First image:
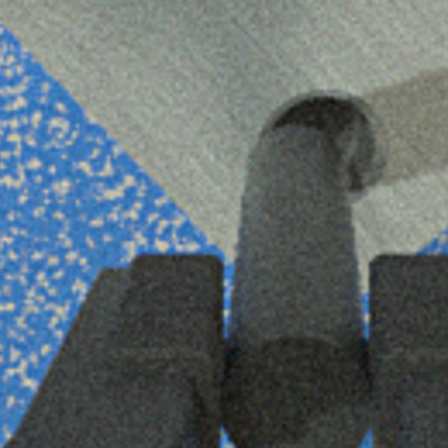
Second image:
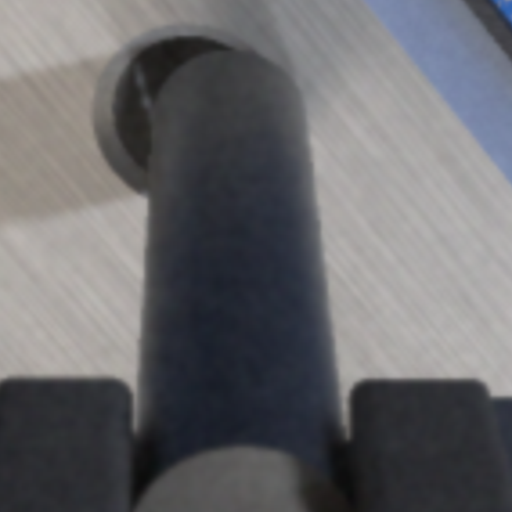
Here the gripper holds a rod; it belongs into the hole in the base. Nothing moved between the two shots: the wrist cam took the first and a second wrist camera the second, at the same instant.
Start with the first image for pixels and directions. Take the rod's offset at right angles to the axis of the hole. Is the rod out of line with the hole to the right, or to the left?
left

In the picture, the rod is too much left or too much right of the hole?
Too much left

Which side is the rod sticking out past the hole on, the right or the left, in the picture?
left

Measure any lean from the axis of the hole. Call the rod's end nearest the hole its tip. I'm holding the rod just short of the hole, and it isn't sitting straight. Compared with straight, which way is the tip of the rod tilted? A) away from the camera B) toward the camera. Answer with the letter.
A

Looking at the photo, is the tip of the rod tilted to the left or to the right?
To the right.
